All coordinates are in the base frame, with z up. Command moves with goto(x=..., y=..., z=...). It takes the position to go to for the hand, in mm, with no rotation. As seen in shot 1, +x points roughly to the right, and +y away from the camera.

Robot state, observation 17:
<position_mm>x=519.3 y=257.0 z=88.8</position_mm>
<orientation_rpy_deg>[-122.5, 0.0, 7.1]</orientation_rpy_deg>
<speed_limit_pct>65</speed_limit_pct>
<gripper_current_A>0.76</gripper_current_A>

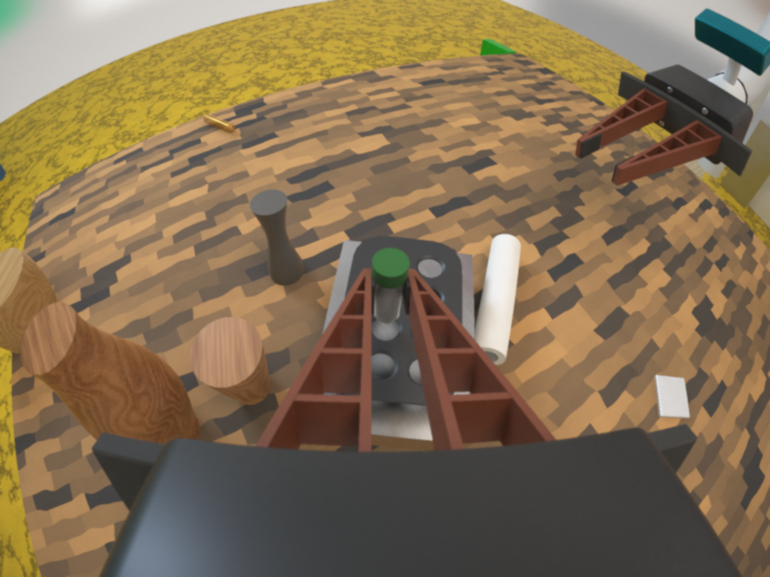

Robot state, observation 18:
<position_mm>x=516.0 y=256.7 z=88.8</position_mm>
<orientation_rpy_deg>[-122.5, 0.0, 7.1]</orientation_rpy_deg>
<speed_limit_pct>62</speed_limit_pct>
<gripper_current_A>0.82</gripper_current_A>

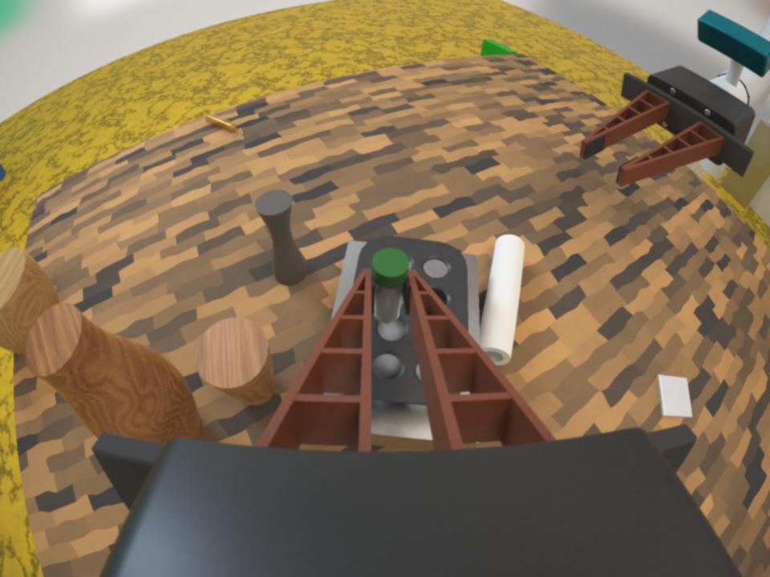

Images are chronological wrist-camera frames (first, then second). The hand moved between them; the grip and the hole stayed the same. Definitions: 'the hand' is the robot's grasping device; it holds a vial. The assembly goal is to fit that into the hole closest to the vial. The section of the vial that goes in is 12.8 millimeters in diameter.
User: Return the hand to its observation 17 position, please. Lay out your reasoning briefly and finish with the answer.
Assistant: Now at x=516.0 y=256.7 z=88.8
Move by x=3.3 y=0.3 z=0.0
x: 516.0 + 3.3 = 519.3
y: 256.7 + 0.3 = 257.0
z: 88.8 + 0.0 = 88.8
Answer: goto(x=519.3, y=257.0, z=88.8)
